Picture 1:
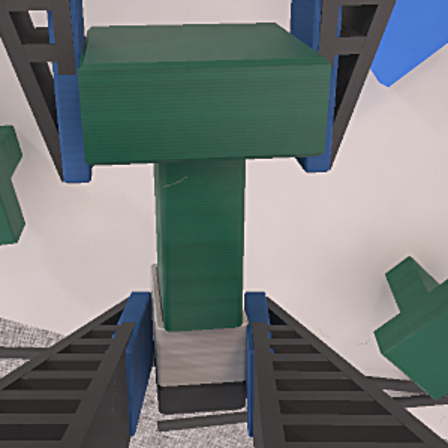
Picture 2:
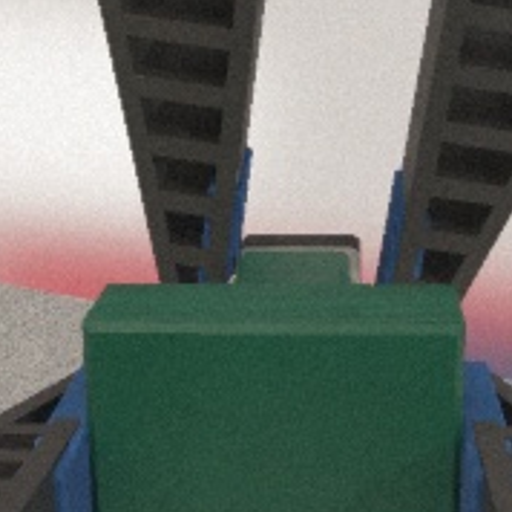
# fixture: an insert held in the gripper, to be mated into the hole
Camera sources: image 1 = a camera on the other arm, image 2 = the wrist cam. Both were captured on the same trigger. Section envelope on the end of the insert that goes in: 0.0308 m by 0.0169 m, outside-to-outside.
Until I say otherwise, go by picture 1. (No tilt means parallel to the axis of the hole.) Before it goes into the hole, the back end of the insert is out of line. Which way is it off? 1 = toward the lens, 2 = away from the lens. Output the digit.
1
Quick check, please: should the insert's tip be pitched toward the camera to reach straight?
Yes
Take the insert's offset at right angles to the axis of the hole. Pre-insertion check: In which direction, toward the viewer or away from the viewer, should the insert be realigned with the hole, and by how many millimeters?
Away from the viewer, 6.5 mm
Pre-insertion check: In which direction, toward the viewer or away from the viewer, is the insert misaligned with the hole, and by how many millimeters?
Toward the viewer, 6.5 mm
